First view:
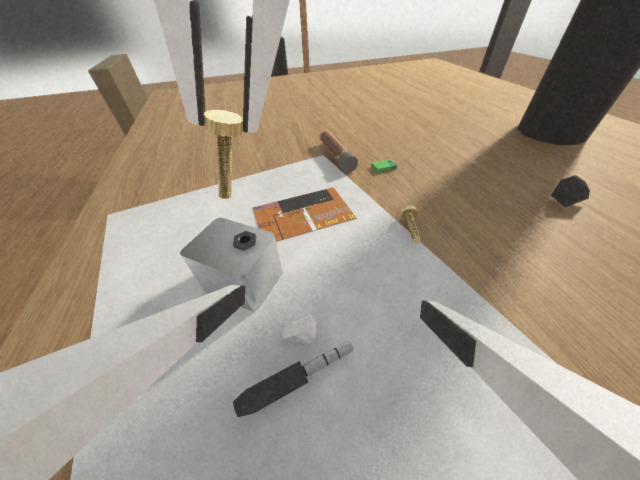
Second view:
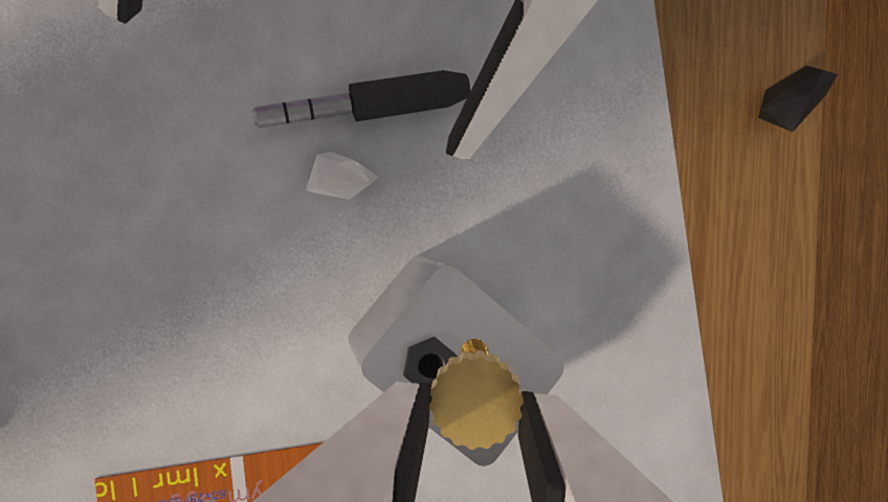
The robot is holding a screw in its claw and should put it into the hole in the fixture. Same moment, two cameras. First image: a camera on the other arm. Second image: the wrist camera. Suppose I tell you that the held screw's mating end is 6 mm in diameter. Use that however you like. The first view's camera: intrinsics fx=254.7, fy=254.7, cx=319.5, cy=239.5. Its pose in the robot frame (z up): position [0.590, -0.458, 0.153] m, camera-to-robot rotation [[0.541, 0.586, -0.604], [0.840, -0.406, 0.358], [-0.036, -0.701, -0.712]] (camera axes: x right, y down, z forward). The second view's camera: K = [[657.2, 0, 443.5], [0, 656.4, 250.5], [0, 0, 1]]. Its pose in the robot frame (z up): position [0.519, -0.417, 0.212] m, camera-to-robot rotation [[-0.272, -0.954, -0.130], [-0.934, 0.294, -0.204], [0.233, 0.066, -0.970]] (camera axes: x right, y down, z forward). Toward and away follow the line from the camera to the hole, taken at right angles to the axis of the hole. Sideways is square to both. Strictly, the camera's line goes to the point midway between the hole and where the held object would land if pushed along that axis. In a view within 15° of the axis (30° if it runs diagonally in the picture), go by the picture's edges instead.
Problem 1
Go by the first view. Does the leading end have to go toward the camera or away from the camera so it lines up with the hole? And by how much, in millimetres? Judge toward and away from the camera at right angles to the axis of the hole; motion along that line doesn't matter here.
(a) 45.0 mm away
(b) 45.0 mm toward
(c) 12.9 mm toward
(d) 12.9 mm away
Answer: d

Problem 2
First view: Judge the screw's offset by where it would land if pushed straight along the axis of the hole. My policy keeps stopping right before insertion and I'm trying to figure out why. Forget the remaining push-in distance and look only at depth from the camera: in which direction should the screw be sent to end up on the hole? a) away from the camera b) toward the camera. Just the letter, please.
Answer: a

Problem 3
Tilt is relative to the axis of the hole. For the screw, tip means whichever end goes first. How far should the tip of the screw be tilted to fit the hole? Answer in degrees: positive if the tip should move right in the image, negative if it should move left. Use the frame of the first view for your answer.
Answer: +15.5°

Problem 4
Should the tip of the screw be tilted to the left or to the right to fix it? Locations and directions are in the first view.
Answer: The tip should be tilted to the right.
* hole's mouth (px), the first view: [244, 239]
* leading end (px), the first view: [225, 196]
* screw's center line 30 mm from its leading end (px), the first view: [224, 133]
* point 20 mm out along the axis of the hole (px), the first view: [235, 214]
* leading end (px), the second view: [474, 352]
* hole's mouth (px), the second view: [431, 366]
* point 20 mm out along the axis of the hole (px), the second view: [449, 385]
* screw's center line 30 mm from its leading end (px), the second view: [475, 392]
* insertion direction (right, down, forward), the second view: [-0.23, -0.07, 0.97]
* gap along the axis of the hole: 41.8 mm
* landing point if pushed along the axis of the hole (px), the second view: [431, 318]
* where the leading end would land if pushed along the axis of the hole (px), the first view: [246, 253]
